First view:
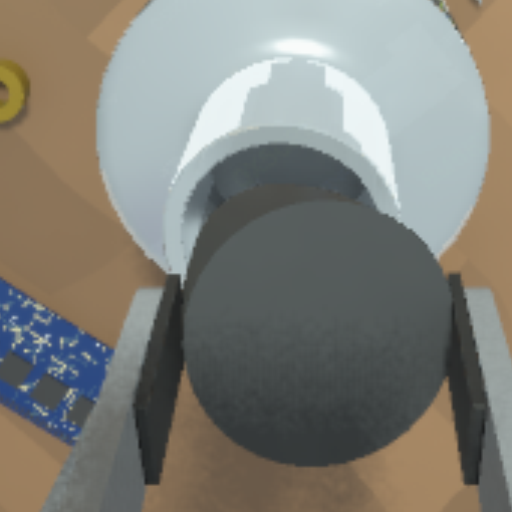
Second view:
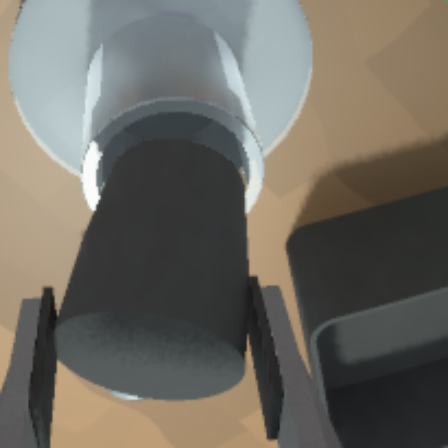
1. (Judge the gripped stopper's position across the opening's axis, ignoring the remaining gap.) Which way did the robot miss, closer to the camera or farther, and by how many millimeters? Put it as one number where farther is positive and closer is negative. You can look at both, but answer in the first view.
+2.6 mm
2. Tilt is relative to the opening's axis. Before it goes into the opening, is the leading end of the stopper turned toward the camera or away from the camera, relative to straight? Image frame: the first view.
away
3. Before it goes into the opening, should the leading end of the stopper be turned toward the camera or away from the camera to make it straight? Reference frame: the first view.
toward
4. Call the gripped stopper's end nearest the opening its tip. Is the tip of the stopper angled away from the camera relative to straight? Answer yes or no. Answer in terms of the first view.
yes
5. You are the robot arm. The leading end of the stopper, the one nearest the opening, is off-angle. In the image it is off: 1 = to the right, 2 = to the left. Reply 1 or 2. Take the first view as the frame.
2
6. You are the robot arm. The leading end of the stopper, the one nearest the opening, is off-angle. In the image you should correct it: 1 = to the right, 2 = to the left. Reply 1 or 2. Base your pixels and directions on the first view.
1
